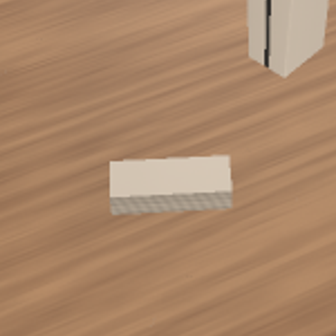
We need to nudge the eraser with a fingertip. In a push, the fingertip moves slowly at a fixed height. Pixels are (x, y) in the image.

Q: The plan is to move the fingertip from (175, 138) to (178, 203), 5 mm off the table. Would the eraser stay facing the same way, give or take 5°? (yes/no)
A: no
